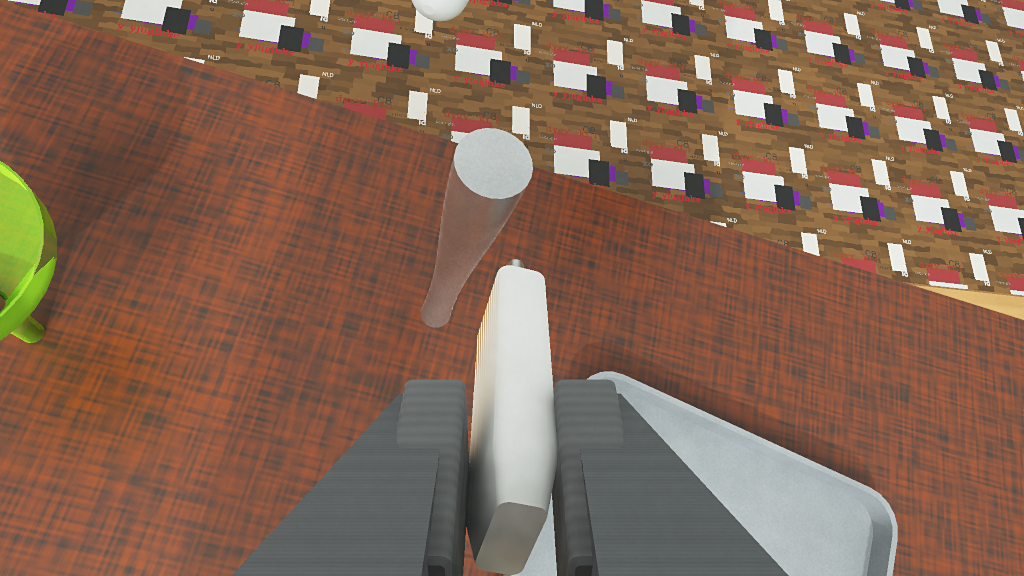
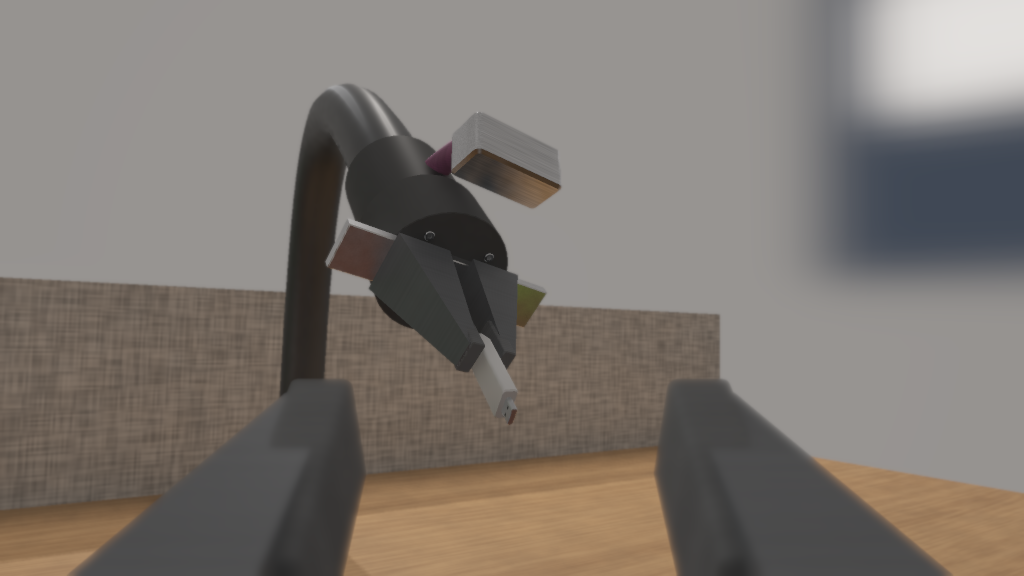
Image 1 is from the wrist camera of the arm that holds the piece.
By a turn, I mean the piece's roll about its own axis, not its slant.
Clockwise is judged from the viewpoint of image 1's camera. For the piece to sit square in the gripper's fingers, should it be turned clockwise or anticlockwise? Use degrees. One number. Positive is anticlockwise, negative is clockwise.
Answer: 15.5
